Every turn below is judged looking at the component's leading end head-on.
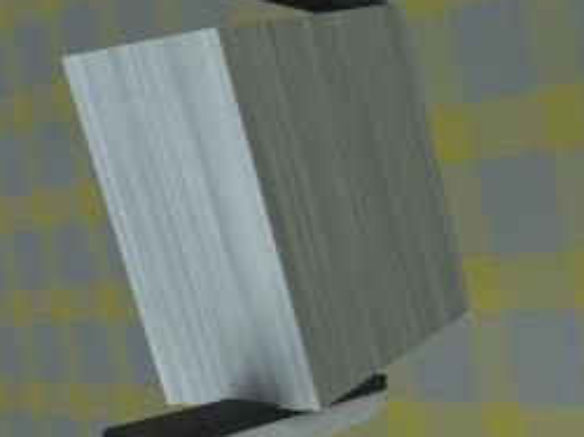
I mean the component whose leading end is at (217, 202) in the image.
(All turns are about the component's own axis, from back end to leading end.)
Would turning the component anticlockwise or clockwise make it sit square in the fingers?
Anticlockwise
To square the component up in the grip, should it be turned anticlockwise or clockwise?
Anticlockwise
